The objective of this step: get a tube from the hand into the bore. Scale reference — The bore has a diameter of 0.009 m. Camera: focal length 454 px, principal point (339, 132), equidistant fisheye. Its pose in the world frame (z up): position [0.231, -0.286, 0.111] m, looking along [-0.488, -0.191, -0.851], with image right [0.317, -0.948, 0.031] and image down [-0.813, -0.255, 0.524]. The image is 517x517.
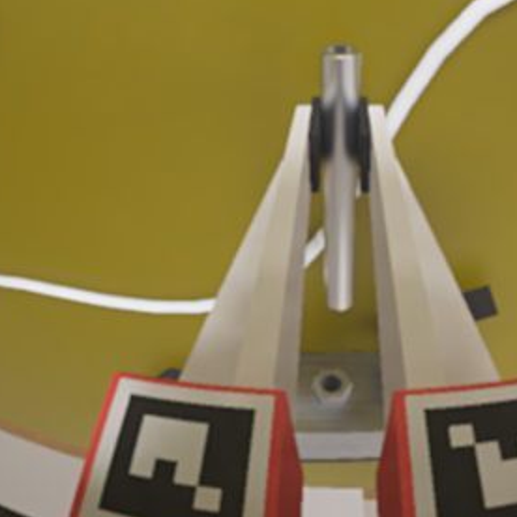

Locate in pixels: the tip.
(339, 299)

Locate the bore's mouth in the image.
(331, 383)

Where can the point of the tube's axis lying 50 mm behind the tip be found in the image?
(339, 163)

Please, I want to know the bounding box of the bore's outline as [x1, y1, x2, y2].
[320, 374, 341, 392]

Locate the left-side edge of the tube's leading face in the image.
(325, 299)

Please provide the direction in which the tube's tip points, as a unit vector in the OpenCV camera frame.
[0.00, 0.87, 0.49]

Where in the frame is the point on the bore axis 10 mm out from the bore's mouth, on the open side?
(331, 373)

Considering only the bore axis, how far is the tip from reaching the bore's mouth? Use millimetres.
66.6 mm

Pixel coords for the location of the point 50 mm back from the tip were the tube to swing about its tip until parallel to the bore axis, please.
(341, 168)

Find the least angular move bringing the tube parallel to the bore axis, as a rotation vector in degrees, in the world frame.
[1, -2, 0]

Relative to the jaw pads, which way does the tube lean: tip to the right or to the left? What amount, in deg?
0°

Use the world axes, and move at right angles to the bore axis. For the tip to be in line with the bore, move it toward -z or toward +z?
-z

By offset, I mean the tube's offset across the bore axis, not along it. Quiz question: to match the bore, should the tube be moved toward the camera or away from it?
Away from it

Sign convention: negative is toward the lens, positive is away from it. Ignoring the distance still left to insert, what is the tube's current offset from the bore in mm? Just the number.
-4.0

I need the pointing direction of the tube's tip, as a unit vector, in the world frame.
[-0.95, -0.32, 0.04]

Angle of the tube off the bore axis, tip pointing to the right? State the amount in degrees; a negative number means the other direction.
0
